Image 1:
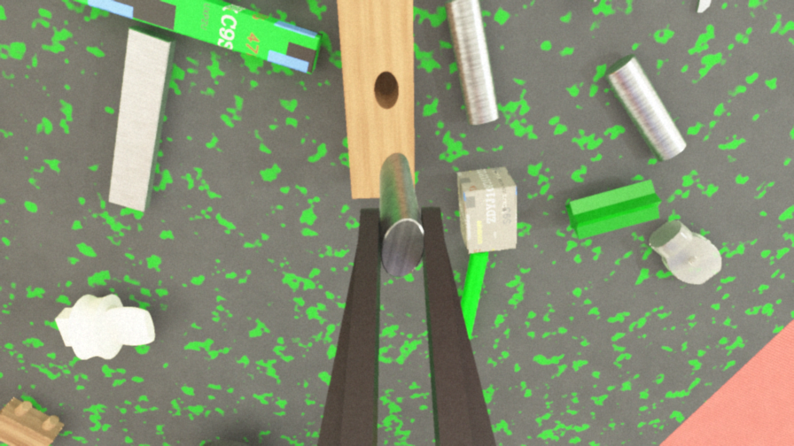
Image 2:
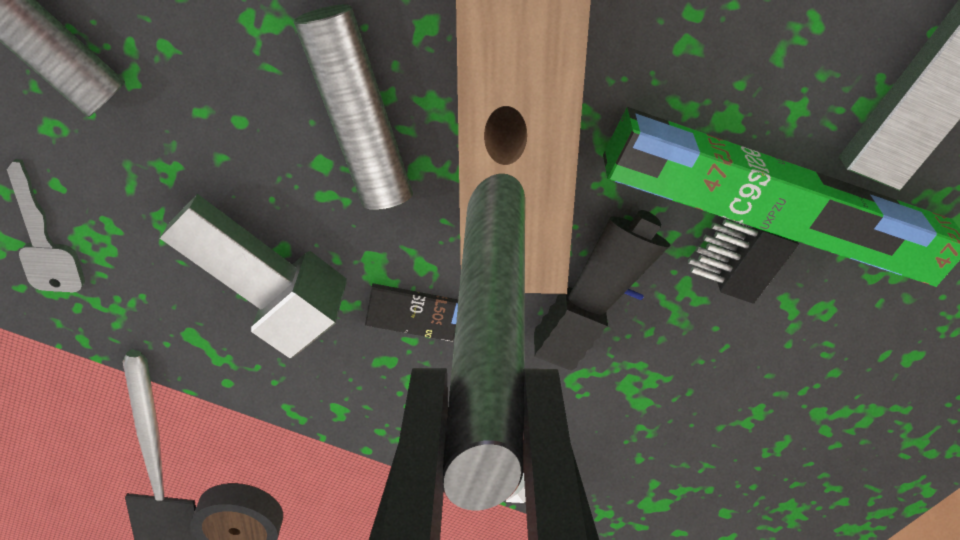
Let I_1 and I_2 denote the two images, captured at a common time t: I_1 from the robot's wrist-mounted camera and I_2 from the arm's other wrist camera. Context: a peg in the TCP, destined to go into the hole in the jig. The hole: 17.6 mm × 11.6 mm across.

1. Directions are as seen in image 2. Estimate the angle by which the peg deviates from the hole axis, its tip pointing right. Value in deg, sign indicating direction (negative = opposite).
1
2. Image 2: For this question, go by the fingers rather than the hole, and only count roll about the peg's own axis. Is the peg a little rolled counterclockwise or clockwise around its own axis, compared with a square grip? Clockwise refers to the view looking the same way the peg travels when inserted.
clockwise
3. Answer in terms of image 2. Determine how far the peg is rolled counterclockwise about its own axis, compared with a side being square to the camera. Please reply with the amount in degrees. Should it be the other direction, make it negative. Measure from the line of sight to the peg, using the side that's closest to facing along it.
-12
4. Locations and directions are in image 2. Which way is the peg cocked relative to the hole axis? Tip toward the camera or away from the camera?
toward
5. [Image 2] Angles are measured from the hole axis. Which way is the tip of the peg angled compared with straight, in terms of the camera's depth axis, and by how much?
Toward the camera, 5°
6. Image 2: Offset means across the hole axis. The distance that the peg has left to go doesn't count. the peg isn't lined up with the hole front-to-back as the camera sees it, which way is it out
forward, toward the camera
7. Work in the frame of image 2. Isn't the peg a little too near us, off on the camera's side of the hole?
Yes
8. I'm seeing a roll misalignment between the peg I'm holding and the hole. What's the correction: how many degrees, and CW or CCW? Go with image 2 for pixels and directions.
14° CCW
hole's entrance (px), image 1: [386, 90]
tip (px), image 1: [394, 174]
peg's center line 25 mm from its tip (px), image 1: [397, 198]
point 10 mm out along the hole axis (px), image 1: [386, 95]
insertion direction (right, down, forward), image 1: [-0.03, -0.47, 0.88]
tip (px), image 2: [495, 207]
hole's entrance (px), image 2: [505, 136]
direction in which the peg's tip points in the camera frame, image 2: [0.05, -0.66, 0.75]
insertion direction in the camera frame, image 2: [0.03, -0.60, 0.80]
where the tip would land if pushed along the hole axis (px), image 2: [499, 78]
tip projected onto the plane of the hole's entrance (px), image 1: [391, 124]
